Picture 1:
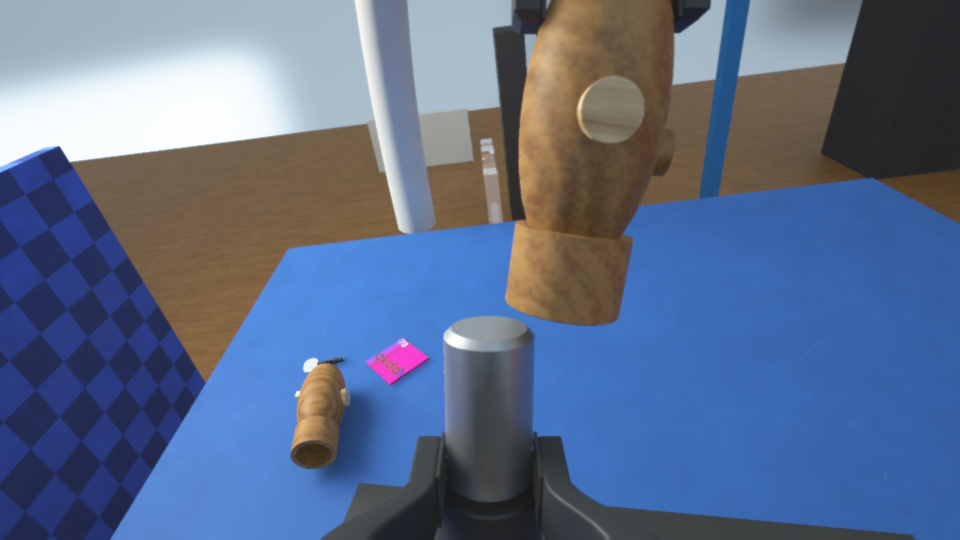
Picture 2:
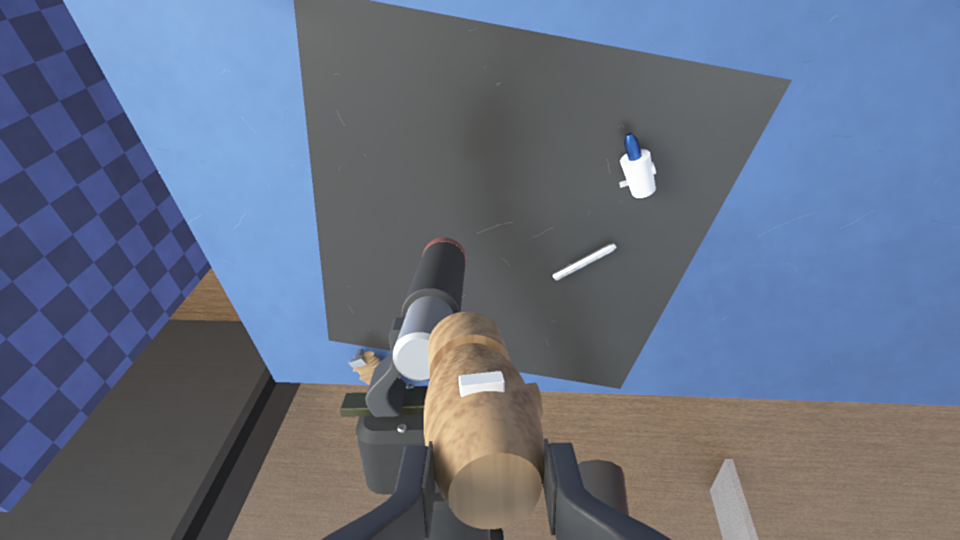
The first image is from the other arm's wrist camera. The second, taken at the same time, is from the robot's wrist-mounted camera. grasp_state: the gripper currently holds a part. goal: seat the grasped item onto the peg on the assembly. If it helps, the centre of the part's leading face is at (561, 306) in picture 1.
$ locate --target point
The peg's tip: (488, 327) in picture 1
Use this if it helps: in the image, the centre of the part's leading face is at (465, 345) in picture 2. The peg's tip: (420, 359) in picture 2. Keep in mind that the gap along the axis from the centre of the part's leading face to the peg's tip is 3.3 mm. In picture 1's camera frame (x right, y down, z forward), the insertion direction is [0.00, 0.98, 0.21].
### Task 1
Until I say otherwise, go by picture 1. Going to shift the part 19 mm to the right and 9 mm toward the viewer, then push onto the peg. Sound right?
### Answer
Not yet. That move goes the wrong way. Swing the part's tail end 7° to the left, pivoting on its leading end. Shift the part 19 mm to the left and 9 mm toward the viewer. Then guide it straight on.
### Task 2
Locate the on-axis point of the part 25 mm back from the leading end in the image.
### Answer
(575, 217)
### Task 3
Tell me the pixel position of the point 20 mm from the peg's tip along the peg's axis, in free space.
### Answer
(488, 252)
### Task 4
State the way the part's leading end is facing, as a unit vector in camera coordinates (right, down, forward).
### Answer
[-0.12, 0.97, 0.21]
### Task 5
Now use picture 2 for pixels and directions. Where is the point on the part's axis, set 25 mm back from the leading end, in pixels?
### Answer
(472, 376)
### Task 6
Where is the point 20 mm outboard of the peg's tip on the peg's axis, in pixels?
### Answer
(414, 384)
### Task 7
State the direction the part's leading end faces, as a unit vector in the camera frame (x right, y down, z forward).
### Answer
[-0.14, -0.32, 0.94]
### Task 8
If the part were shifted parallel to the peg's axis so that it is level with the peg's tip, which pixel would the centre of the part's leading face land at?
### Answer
(465, 342)
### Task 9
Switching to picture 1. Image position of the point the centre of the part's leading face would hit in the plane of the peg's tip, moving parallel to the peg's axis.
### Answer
(560, 318)
